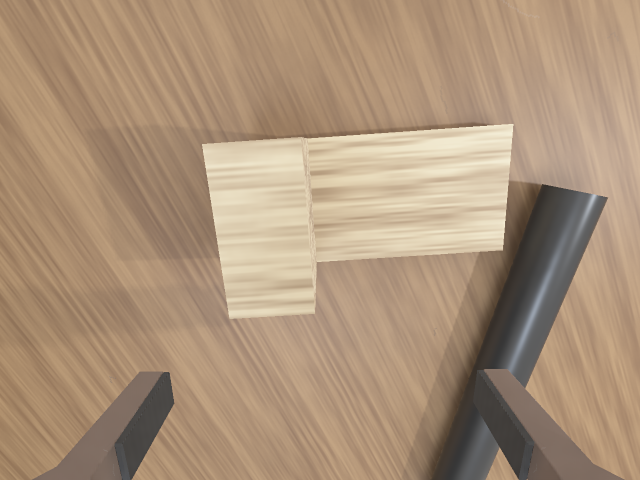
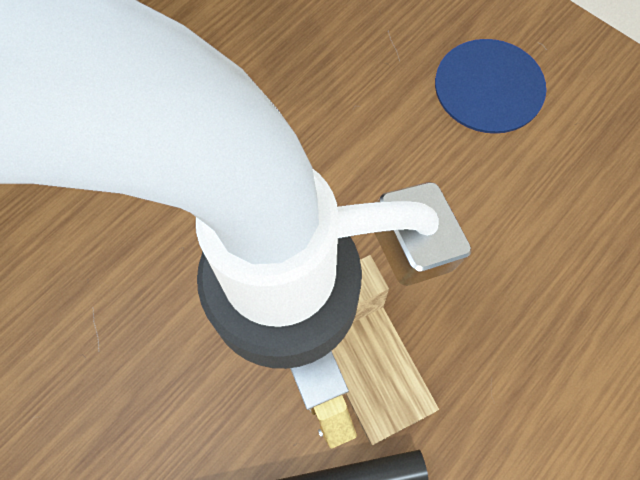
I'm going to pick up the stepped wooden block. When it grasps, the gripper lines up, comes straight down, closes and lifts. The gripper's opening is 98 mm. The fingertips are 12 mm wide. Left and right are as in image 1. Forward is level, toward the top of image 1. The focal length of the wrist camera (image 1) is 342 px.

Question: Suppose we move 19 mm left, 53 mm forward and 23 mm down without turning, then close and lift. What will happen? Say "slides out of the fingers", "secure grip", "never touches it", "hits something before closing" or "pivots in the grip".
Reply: secure grip
